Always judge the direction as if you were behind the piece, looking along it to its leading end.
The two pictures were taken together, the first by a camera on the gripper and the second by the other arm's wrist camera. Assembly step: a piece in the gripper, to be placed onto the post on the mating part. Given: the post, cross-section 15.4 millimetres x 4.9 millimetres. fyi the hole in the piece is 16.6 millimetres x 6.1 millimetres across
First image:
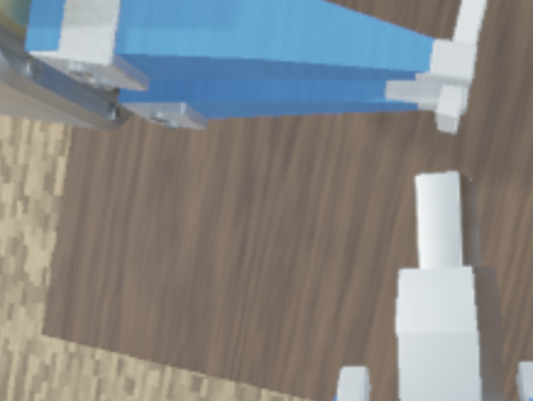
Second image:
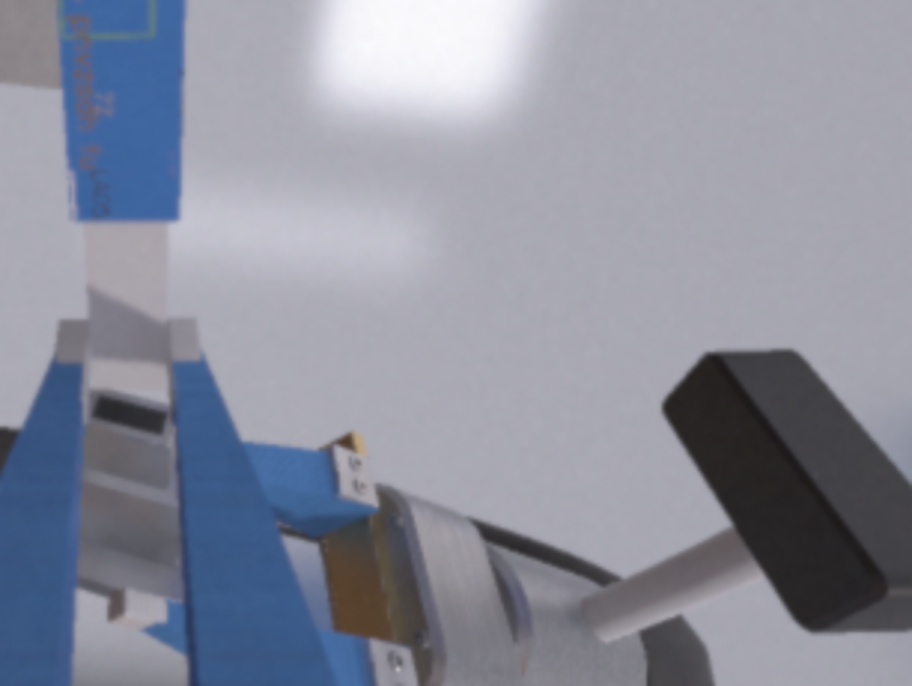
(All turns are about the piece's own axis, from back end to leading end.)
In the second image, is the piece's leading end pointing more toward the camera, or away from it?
Toward
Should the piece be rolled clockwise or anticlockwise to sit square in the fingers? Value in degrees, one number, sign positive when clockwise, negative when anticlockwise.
15
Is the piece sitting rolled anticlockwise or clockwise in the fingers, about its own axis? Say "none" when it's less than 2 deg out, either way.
Anticlockwise
